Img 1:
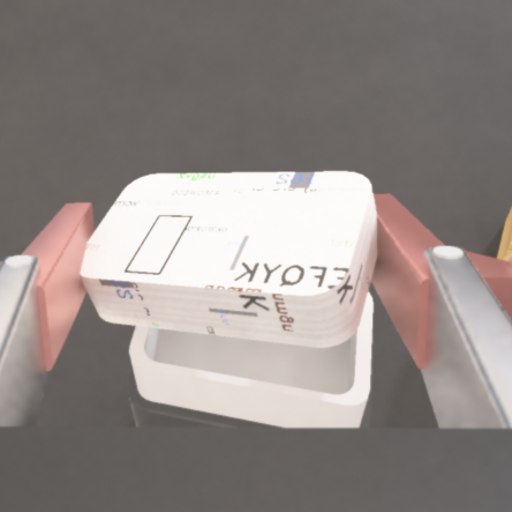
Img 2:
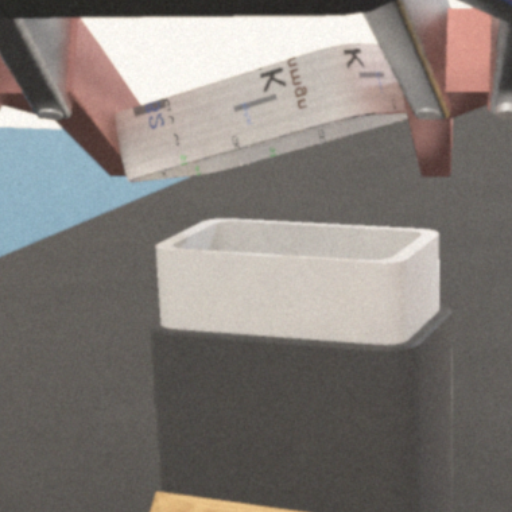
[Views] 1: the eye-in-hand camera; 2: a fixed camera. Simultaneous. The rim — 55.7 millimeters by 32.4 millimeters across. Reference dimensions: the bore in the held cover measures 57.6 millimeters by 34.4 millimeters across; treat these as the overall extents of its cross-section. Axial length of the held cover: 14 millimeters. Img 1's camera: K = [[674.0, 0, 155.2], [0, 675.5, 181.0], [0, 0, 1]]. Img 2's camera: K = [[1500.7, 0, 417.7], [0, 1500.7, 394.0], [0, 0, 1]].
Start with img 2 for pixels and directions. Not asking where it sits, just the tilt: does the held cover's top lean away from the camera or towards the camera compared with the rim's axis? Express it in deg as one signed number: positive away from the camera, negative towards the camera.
14.0
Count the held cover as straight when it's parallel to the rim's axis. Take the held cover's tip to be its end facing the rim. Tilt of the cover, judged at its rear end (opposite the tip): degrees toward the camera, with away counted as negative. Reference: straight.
-14.0°
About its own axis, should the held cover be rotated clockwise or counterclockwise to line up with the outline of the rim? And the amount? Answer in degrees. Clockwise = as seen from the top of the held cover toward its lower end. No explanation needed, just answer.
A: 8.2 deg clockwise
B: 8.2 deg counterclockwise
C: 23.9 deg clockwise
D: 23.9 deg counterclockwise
B
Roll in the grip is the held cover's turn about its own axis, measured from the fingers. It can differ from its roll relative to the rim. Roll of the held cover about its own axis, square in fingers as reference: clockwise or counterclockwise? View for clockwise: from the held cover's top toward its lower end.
Clockwise
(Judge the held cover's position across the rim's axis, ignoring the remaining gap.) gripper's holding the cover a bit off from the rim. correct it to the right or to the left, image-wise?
to the right
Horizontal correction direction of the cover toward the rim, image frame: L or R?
R
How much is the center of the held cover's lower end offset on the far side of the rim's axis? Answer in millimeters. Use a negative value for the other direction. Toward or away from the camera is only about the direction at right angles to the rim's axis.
2.0
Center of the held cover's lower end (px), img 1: [234, 272]
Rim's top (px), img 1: [252, 324]
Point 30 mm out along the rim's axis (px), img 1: [253, 247]
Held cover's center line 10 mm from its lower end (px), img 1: [222, 239]
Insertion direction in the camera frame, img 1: [0.09, 0.69, 0.72]
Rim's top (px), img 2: [299, 239]
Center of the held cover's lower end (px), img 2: [277, 147]
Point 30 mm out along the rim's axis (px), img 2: [293, 98]
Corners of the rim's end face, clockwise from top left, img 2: [147, 249], [210, 217], [443, 230], [400, 264]
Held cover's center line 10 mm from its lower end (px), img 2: [266, 100]
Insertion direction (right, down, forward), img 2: [0.01, 0.95, 0.32]
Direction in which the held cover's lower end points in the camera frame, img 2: [0.23, 0.97, 0.10]
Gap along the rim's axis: 19.6 mm
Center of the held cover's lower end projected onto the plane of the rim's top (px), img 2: [281, 237]
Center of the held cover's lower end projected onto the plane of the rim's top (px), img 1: [234, 320]
